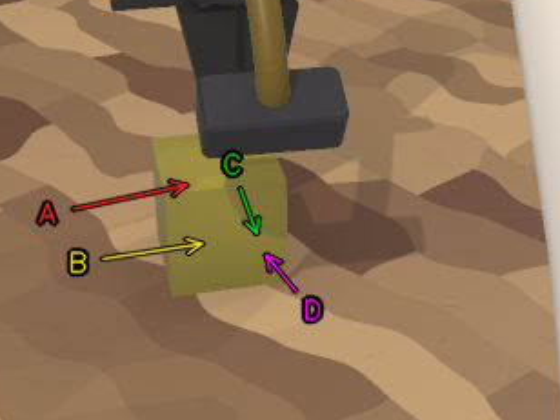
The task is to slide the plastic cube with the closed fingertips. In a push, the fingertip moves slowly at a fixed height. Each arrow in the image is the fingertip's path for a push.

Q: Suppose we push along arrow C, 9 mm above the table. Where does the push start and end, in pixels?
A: From (240, 188) to (256, 233)

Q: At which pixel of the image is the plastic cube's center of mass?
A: (218, 209)

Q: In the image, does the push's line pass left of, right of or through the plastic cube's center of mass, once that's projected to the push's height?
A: Right of it

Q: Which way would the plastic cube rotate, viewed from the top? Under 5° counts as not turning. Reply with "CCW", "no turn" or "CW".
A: CW
